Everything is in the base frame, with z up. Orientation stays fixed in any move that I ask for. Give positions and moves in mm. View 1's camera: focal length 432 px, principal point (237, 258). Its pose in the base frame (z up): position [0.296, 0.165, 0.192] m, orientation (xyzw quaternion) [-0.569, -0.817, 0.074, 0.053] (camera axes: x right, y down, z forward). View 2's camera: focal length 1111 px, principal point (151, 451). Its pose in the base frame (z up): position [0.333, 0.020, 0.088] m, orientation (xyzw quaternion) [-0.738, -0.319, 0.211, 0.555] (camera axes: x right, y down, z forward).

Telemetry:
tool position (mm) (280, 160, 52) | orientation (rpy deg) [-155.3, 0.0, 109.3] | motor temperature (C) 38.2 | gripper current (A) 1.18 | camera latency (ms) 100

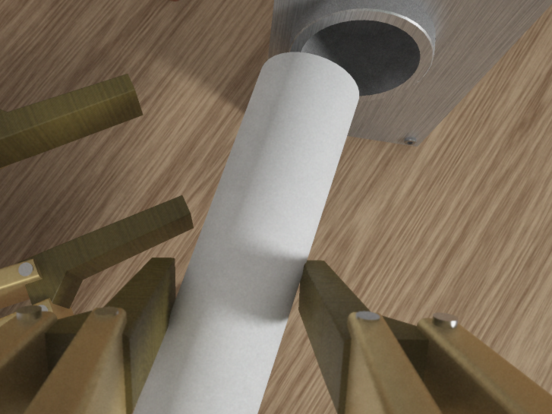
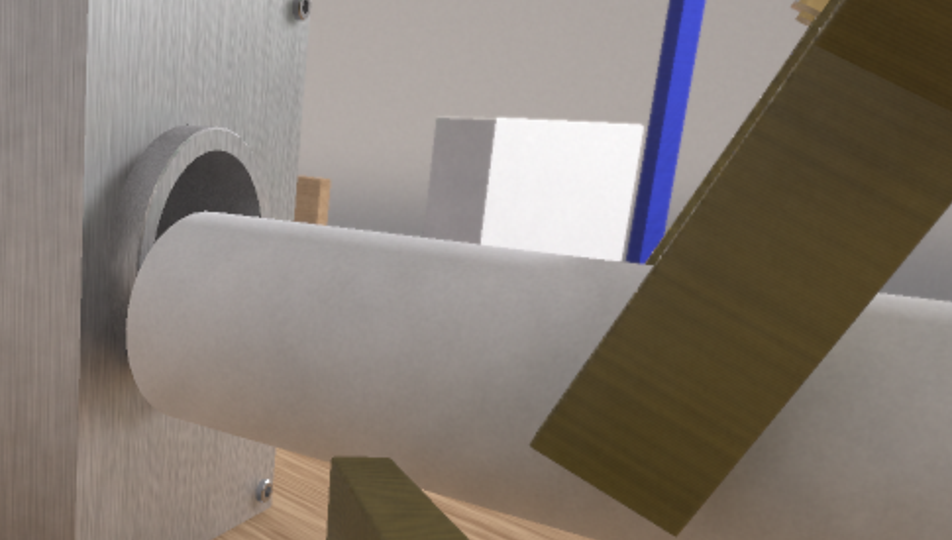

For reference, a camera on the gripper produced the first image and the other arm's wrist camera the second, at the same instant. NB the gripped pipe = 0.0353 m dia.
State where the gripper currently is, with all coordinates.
(280, 160, 52)
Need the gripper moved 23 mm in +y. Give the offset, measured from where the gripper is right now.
(0, 23, 0)
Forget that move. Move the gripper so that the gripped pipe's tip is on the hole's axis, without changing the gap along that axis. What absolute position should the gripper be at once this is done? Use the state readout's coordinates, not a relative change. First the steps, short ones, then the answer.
Now at (280, 160, 52)
Move by (-3, 14, 8)
x: 280 - 3 = 277
y: 160 + 14 = 174
z: 52 + 8 = 60
So: (277, 174, 60)
